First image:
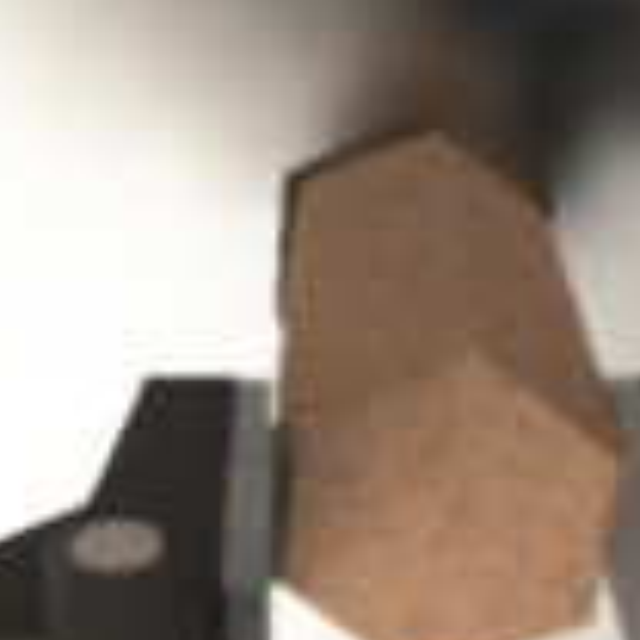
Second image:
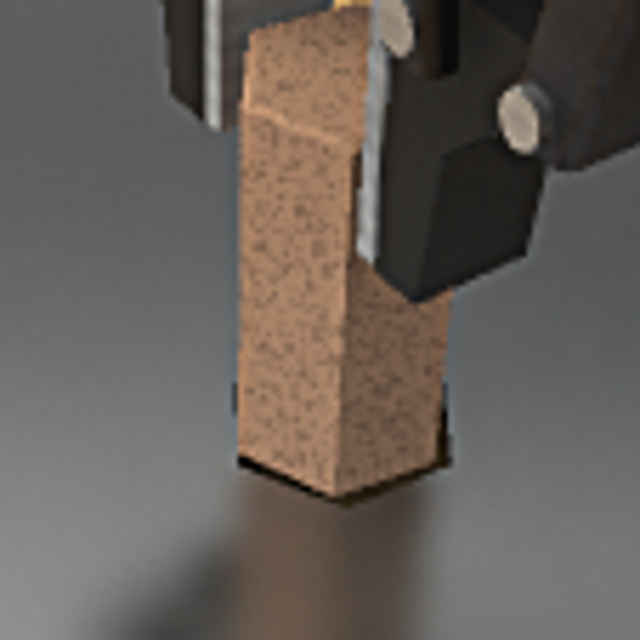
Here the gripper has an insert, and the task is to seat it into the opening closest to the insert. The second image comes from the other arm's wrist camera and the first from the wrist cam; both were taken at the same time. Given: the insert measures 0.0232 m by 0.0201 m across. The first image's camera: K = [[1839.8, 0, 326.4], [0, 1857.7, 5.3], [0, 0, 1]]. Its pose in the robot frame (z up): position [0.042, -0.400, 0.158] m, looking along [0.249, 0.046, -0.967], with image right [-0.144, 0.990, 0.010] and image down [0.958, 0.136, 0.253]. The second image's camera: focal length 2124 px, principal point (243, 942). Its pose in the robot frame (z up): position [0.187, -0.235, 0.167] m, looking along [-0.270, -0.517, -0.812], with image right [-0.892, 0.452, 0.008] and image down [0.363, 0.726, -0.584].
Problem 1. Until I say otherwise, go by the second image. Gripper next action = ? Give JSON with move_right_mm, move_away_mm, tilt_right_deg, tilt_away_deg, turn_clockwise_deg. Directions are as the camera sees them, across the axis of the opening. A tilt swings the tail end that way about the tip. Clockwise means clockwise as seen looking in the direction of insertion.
{"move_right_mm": 0.4, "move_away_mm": 0.3, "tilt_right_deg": 0, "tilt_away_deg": 0, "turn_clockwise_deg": -5}
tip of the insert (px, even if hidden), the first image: (412, 263)
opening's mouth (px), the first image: (412, 257)
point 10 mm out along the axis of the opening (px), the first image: (419, 307)
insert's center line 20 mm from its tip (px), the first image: (427, 374)
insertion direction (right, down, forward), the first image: [-0.01, -0.25, 0.97]
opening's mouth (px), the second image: (342, 423)
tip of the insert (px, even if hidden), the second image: (338, 423)
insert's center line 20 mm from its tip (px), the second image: (347, 260)
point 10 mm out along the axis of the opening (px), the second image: (346, 345)
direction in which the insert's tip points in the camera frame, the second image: [-0.01, 0.58, 0.81]
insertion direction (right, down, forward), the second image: [-0.01, 0.58, 0.81]
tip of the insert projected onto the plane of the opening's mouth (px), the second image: (338, 425)
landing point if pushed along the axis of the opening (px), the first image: (412, 262)
